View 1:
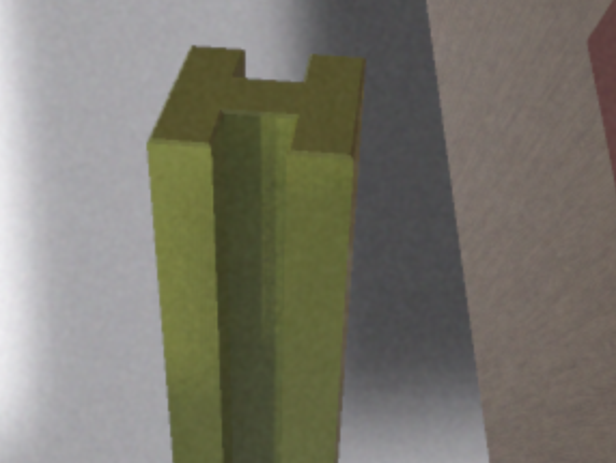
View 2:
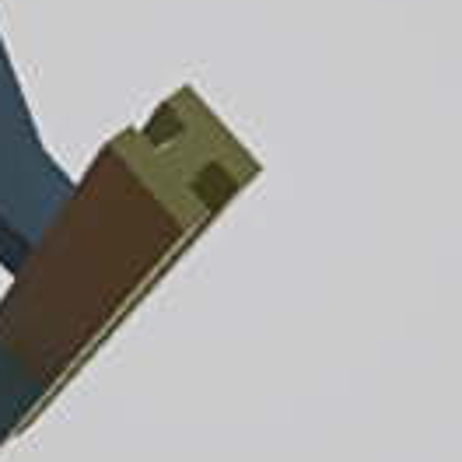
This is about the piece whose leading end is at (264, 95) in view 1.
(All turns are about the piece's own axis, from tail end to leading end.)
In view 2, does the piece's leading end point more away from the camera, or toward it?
toward
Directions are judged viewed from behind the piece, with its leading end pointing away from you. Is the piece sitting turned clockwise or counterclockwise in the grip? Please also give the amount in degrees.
counterclockwise, 8 degrees
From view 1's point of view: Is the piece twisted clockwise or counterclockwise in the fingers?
clockwise
